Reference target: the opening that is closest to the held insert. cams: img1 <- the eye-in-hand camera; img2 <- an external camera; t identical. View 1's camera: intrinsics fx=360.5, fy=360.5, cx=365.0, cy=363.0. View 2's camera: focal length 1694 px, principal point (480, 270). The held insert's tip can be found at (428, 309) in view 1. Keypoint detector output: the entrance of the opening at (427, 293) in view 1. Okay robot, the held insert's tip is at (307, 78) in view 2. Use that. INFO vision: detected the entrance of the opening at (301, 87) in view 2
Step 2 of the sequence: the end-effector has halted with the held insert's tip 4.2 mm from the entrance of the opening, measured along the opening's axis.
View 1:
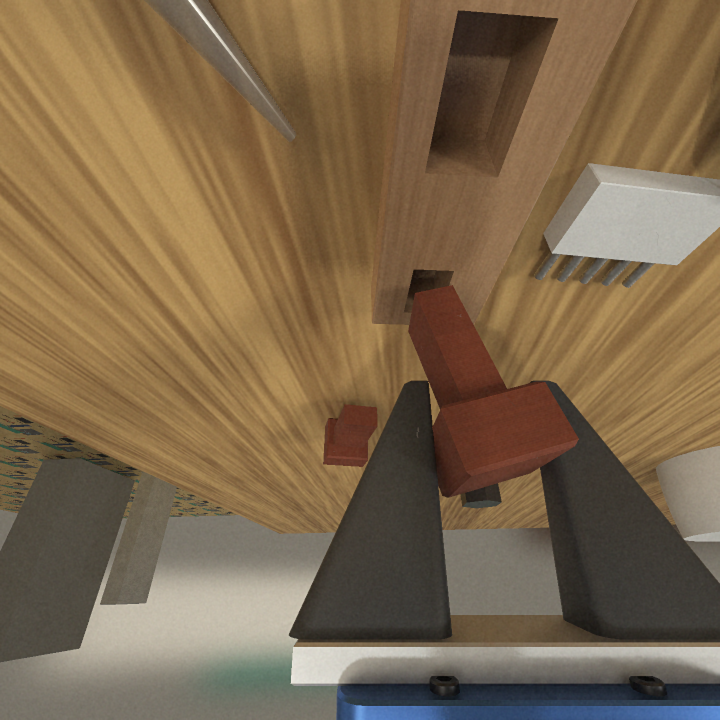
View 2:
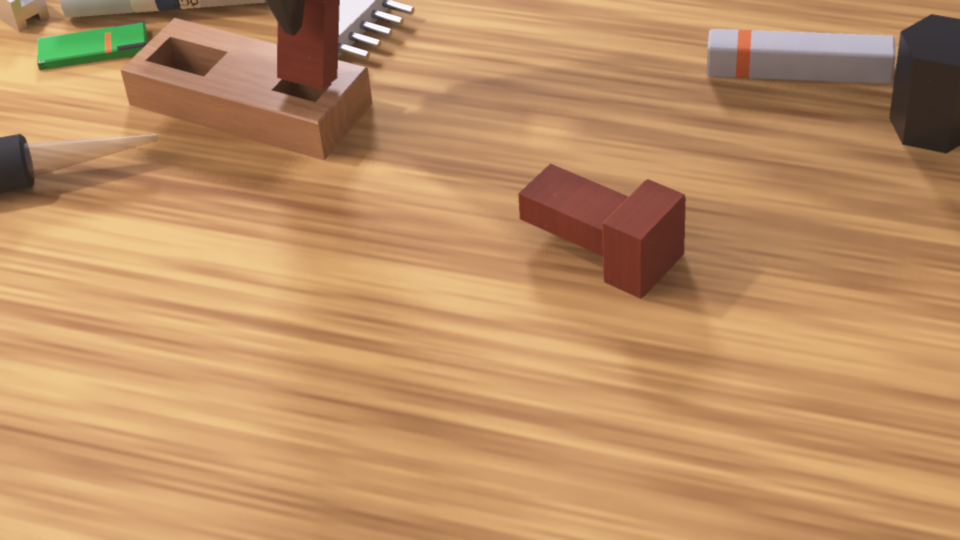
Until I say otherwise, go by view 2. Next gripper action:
Tilt the held insert's rear end 10° left and 11° to the near side, pivoting on its tip. Roll it 3° clockwise, as seen from its rear end. Shift the held insert 2.4 mm left and 1.0 mm to the far side. Then push it straight in.
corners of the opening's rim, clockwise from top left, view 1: (413, 269), (454, 270), (438, 313), (403, 312)
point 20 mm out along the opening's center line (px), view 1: (434, 347)
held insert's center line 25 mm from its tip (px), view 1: (461, 380)
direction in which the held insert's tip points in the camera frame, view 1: [-0.26, -0.83, 0.49]
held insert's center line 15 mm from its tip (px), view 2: (308, 38)
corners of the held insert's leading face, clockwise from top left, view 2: (276, 78), (292, 66), (337, 78), (322, 89)
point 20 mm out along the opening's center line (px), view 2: (293, 40)
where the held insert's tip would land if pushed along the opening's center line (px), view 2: (308, 87)
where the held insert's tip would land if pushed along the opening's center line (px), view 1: (427, 299)
